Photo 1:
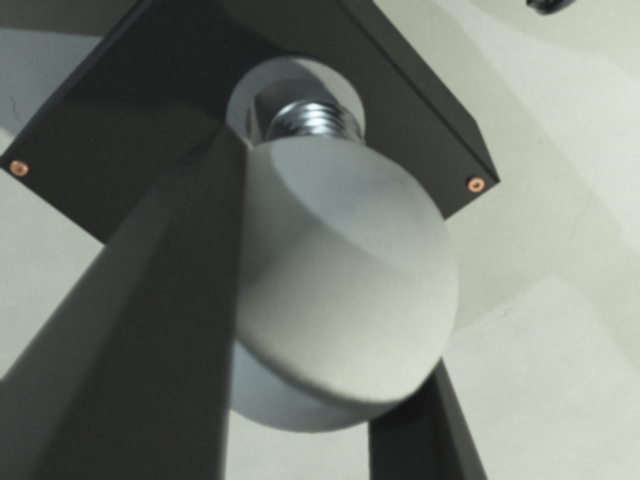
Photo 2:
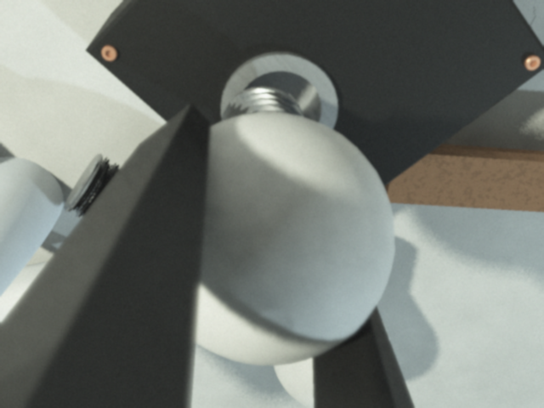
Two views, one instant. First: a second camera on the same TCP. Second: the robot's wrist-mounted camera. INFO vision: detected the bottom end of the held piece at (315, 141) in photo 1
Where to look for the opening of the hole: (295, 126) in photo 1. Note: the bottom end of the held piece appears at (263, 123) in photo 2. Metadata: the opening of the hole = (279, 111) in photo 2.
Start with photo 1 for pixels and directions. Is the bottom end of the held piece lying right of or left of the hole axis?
Right
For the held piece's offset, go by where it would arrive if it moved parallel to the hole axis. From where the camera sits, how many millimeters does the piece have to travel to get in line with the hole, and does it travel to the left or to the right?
5.4 mm, to the left
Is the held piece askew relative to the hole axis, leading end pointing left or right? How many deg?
0°
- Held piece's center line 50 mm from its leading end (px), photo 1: (311, 256)
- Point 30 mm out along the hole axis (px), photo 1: (290, 182)
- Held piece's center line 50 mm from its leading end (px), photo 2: (267, 215)
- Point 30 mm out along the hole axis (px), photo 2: (284, 156)
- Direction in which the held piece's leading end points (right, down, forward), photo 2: [-0.03, -0.55, 0.84]
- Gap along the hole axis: 9.0 mm
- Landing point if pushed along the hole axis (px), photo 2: (262, 111)
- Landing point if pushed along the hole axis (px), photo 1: (315, 126)
